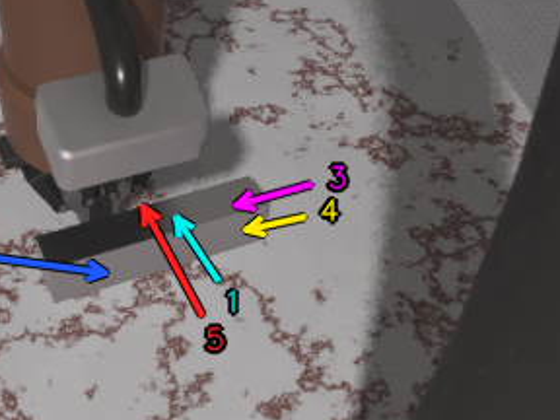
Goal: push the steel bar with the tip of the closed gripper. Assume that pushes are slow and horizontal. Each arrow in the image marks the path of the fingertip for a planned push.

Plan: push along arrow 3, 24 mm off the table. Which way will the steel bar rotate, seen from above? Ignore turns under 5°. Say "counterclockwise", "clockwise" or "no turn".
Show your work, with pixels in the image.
The push goes from [310, 184] to [236, 205].
In the image, it goes mostly left.
The center of mass is at [152, 238]. Projected to the push's height, it's at [153, 227].
The push's line passes through the center of mass.
Pushing left, through the center of mass, slides it with almost no turn.
Answer: no turn
